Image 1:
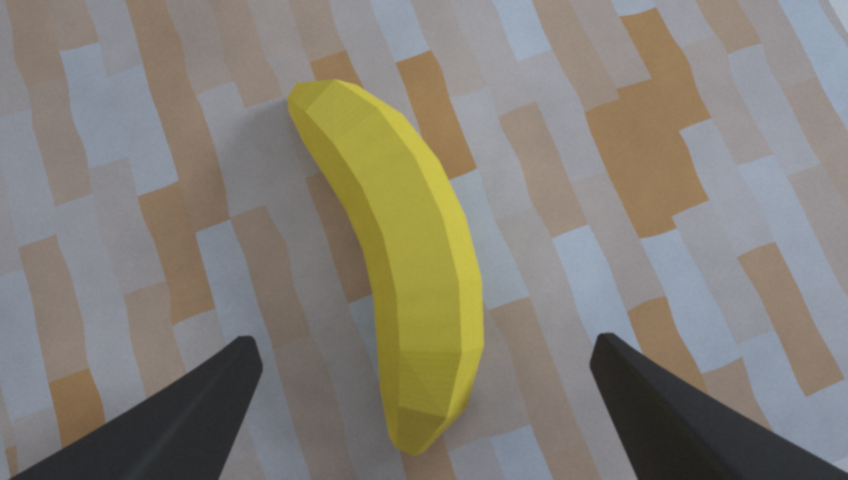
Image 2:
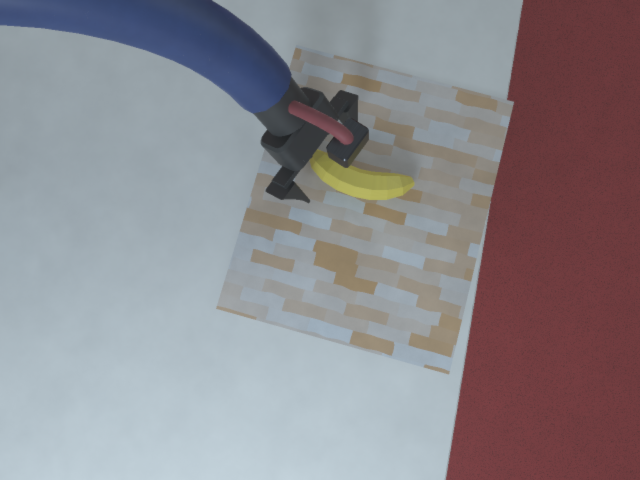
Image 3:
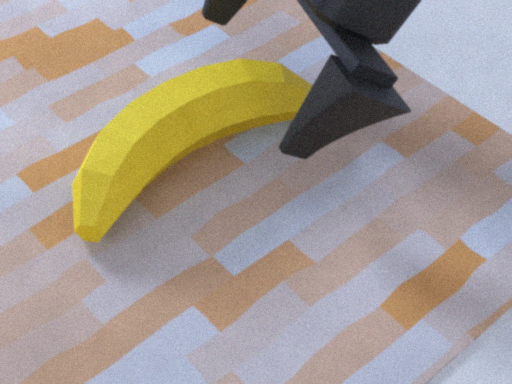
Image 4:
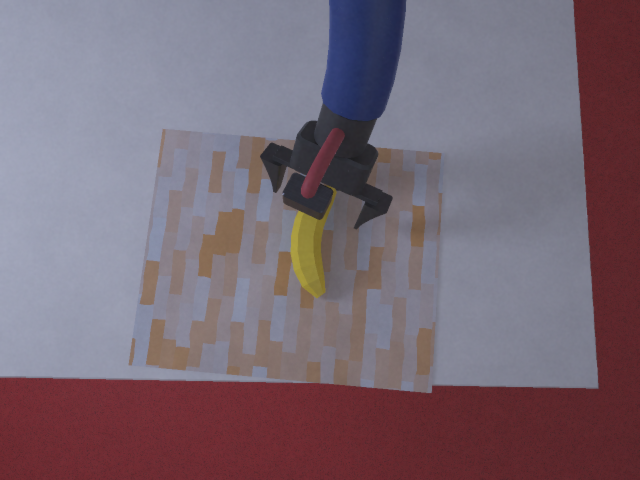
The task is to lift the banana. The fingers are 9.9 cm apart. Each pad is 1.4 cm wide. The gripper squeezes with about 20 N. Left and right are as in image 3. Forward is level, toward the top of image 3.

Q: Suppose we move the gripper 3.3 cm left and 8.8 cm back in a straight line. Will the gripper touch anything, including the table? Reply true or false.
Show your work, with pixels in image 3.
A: Path of the gripper's tip: (248, 81) to (164, 226)
Height above the table: 2.3 cm to 2.3 cm
After 4.6 cm, a finger hits the banana at (189, 80).
Answer: true
